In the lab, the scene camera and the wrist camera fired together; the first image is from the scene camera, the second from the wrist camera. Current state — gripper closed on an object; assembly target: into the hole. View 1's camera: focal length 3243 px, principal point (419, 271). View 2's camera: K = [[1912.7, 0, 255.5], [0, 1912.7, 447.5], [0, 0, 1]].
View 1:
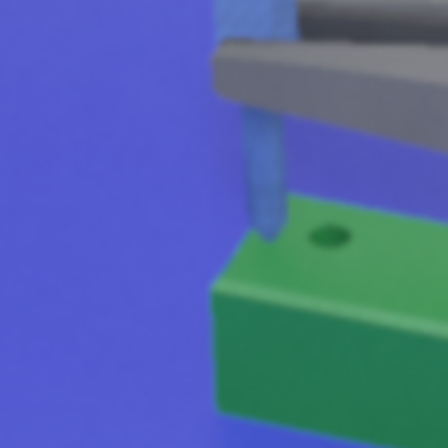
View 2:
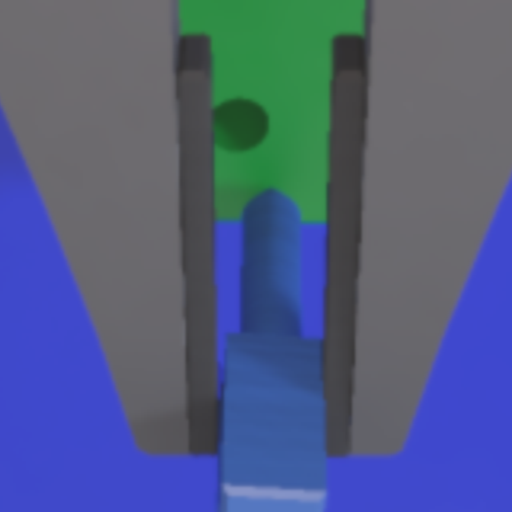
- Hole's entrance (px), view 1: (329, 236)
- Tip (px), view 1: (269, 239)
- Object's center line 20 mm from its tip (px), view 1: (260, 94)
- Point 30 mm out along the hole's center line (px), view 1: (325, 28)
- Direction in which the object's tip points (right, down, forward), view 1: [0.03, 0.88, 0.48]
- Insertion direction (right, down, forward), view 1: [0.00, 0.82, 0.57]
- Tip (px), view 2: (271, 194)
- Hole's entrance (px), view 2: (238, 125)
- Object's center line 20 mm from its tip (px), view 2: (270, 349)
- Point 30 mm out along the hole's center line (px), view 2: (271, 347)
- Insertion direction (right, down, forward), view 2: [-0.09, -0.66, 0.74]
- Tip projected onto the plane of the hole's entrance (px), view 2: (271, 193)
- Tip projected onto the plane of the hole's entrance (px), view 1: (269, 241)
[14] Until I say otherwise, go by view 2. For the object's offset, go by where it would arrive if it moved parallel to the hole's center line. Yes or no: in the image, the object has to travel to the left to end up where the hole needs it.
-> Yes
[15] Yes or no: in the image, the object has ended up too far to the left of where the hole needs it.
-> No
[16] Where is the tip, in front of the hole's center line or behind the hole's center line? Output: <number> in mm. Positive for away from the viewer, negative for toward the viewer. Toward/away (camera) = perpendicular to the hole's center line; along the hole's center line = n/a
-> 7
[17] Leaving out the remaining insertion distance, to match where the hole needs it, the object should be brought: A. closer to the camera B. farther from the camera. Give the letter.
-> A
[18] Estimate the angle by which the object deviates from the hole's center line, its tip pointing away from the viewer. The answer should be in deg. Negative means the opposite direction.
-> -2.6
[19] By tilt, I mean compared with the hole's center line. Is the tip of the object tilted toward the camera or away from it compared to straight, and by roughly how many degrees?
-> Toward the camera, 2.6°
